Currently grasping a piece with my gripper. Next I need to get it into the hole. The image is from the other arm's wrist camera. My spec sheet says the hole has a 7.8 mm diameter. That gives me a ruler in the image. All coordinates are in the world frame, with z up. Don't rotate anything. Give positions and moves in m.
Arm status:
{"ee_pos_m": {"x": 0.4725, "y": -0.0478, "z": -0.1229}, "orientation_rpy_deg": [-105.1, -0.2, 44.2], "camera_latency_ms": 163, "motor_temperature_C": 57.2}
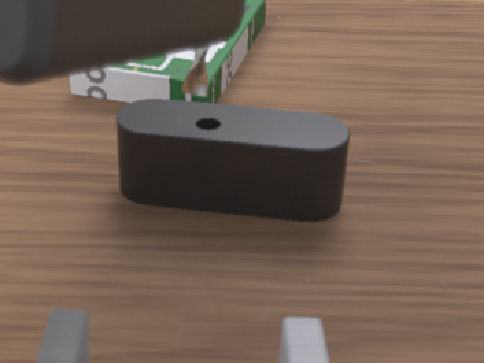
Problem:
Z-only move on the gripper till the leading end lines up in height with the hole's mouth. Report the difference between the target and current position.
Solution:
{"x": 0.0000, "y": 0.0000, "z": -0.0106}
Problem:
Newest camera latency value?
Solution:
163 ms
